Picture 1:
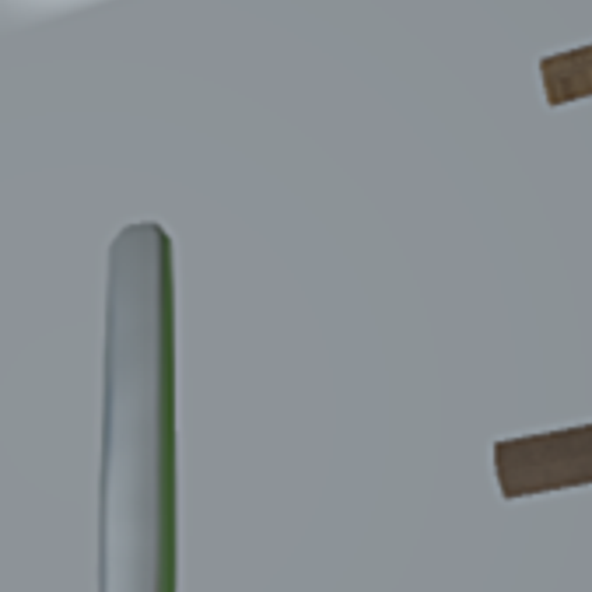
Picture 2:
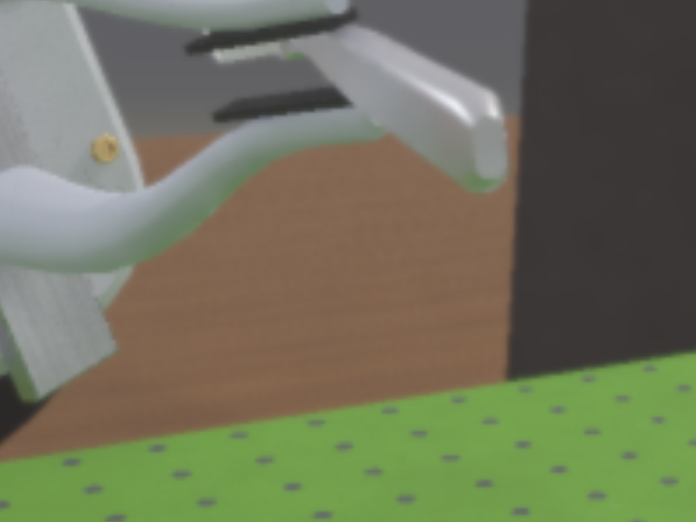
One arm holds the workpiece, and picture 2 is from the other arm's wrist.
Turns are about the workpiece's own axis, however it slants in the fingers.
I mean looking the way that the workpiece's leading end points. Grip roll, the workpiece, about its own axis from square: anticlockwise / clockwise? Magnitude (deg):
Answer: 14° anticlockwise
